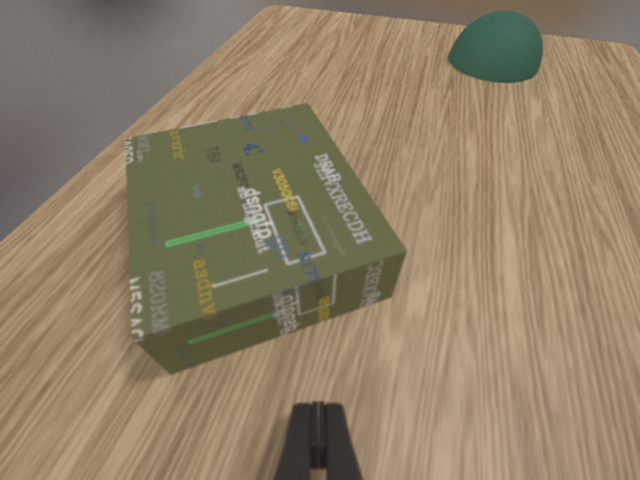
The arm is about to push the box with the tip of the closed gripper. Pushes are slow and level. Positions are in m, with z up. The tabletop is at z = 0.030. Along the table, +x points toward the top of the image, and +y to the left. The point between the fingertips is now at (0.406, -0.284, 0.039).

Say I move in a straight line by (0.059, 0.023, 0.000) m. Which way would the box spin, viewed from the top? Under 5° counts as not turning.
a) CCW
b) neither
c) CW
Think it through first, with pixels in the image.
The push goes from (318, 411) to (264, 257).
In the image, it goes mostly up.
The center of mass is at (251, 214). Projected to the push's height, it's at (254, 225).
The push's line passes through the center of mass.
Pushing up, through the center of mass, slides it with almost no turn.
Answer: b

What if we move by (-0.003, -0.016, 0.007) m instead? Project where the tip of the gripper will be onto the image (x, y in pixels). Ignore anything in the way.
(375, 419)

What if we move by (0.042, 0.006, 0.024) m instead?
(300, 255)
